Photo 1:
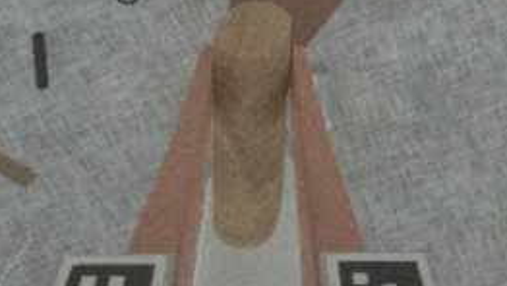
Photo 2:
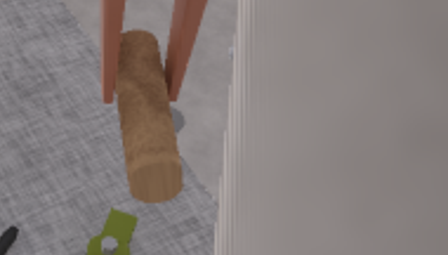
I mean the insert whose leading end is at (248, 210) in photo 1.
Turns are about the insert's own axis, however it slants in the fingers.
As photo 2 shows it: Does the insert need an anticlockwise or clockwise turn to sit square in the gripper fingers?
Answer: clockwise
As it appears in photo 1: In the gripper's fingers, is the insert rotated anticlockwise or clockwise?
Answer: clockwise
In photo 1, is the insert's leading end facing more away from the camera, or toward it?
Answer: away
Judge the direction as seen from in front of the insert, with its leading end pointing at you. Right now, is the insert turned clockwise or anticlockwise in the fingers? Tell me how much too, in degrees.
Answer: anticlockwise, 11°
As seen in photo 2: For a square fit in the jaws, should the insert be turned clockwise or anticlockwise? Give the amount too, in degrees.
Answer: clockwise, 11°
